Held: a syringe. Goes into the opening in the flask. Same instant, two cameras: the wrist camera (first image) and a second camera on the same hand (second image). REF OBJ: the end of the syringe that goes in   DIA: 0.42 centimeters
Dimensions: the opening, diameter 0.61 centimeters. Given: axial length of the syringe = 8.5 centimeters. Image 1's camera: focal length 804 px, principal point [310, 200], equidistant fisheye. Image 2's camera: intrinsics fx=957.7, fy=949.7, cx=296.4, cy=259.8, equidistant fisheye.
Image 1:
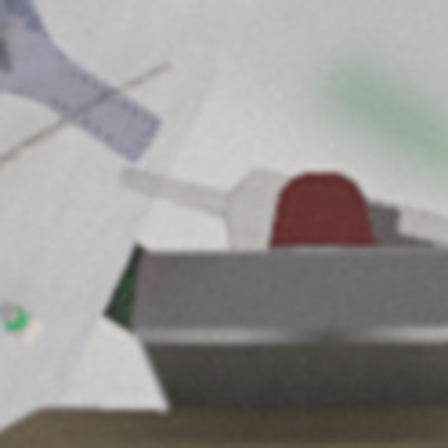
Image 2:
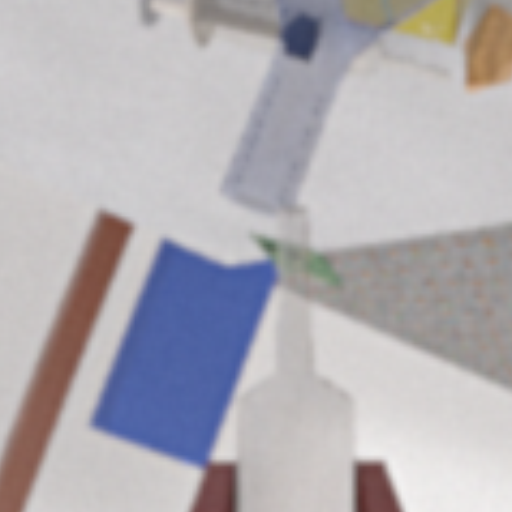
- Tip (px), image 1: [123, 177]
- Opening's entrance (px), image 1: [146, 140]
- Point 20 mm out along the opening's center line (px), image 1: [244, 203]
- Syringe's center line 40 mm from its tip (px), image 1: [367, 242]
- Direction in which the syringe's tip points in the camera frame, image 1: [-0.95, -0.24, 0.21]
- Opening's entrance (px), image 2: [254, 203]
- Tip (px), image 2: [293, 208]
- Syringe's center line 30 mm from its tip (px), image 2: [296, 479]
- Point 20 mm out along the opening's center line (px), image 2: [197, 354]
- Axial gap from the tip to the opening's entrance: 2 mm
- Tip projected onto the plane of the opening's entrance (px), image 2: [300, 190]
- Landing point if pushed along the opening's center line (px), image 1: [111, 169]
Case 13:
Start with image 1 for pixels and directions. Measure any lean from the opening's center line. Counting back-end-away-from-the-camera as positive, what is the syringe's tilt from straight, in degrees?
-14 degrees
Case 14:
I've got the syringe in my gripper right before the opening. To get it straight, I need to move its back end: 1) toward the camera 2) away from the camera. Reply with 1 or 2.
2
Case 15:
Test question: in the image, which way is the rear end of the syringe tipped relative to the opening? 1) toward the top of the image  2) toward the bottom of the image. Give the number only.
1
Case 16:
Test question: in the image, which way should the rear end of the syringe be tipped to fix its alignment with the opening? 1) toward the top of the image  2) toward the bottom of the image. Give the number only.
2
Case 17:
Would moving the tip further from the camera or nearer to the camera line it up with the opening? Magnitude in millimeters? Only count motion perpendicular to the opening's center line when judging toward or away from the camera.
Further, 11 mm
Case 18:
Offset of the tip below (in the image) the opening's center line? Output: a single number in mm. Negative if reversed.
+7
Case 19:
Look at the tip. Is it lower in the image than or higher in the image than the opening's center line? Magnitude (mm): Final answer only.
Lower, 7 mm
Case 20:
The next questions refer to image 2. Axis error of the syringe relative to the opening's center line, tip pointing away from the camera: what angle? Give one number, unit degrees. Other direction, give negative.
-6
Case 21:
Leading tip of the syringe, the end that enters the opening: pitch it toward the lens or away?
Away
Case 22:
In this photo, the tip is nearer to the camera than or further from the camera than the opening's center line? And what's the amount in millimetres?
Nearer, 12 mm
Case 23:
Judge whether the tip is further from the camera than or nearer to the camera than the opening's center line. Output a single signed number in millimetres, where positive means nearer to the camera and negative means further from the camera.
+12
